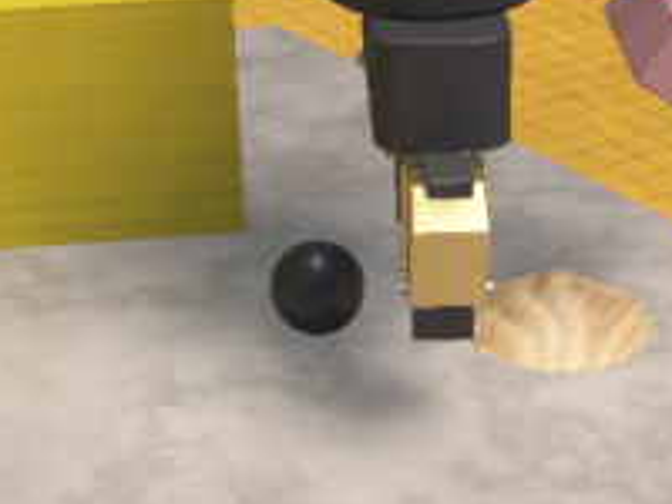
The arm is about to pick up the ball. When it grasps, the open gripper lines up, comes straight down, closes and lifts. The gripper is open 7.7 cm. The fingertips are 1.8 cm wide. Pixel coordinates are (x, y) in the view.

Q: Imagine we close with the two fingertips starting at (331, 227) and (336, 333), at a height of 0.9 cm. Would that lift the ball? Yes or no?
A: Yes
